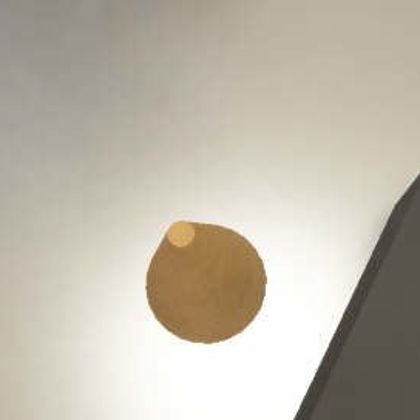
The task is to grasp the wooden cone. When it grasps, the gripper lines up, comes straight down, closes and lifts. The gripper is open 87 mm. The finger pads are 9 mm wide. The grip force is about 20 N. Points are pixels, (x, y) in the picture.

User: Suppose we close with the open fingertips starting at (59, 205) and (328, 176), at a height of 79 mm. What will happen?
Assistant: The fingers miss it, and close on air.
